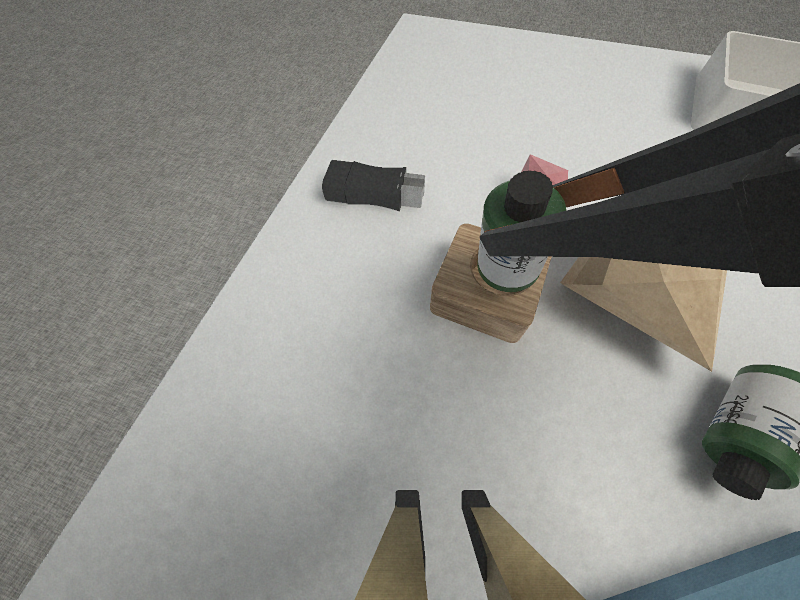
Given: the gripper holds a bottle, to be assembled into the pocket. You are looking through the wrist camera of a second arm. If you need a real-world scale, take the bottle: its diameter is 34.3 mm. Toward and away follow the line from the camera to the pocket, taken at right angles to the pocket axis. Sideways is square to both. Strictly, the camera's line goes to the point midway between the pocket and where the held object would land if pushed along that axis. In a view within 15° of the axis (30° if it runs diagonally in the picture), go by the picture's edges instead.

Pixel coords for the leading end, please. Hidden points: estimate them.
[508, 266]
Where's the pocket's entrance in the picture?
[502, 267]
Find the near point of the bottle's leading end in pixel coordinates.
[498, 288]
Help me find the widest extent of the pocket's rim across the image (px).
62
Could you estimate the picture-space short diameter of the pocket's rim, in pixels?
49
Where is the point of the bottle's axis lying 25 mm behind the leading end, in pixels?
[515, 241]
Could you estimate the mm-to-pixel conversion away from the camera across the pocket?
1.4
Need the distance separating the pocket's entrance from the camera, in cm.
22.4 cm
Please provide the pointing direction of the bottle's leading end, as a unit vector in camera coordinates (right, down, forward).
[0.15, 0.40, 0.91]
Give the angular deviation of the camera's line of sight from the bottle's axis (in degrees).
30
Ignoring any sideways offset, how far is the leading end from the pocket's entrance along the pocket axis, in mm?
14.1 mm
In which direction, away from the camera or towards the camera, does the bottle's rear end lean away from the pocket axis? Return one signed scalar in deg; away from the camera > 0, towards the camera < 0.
-7
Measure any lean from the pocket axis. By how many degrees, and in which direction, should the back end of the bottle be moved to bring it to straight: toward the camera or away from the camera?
7°, away from the camera
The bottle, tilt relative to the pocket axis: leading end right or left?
Right
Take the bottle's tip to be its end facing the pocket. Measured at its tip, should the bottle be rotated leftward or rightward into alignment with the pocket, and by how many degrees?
Leftward, 4°
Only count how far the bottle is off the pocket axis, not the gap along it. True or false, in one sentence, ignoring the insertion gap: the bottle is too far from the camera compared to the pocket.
False, it is not too far from the camera.
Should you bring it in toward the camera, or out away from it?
Out away from it
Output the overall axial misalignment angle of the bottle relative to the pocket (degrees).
8
